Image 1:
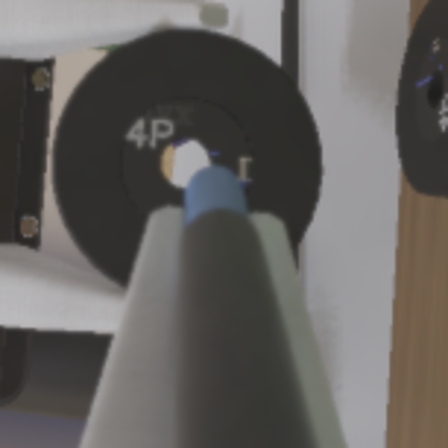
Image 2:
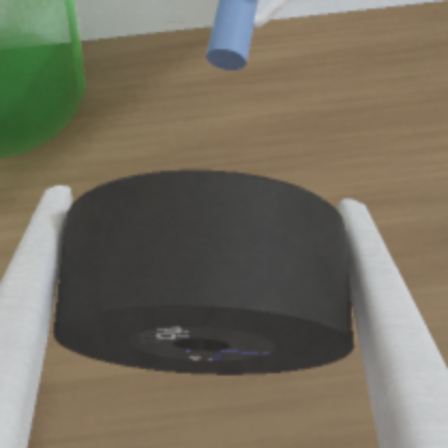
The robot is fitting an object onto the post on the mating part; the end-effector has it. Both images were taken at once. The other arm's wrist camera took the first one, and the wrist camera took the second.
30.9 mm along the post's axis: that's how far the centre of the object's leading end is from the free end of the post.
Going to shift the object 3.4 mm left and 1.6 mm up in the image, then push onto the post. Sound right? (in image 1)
Not yet. That move goes the wrong way. Swing the object's tail end 9.7 deg up in the image, pivoting on its leading end. Move the object 3.4 mm right and 1.6 mm up in the image. Then guide it straight on.
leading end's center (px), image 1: (186, 163)
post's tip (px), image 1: (213, 193)
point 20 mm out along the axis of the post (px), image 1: (210, 165)
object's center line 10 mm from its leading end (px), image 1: (185, 163)
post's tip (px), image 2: (226, 59)
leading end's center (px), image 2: (204, 222)
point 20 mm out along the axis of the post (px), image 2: (204, 163)
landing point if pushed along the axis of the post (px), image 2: (238, 52)
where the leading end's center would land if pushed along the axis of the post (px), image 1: (186, 206)
